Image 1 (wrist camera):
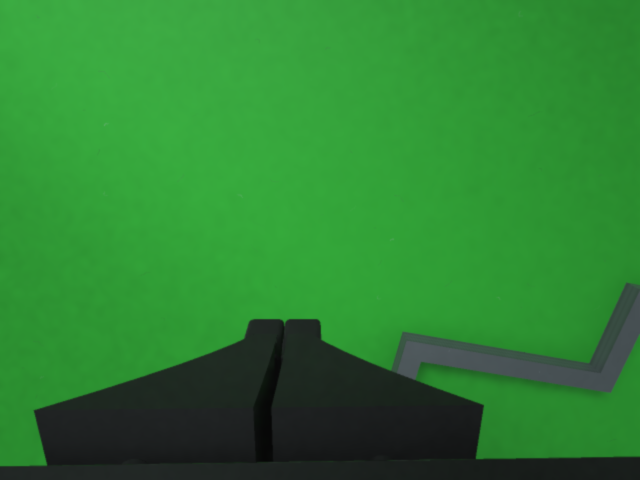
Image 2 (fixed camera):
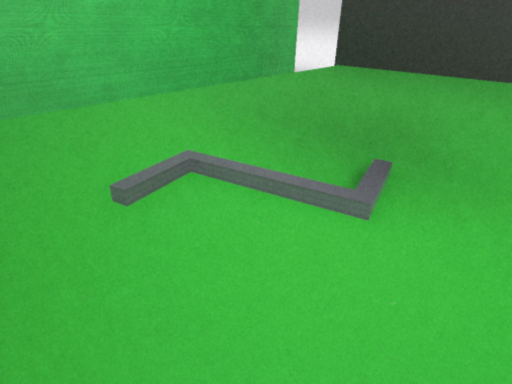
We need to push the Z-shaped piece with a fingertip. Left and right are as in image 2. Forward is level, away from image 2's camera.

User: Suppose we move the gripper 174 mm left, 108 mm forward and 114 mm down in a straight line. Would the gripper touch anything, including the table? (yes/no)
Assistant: no
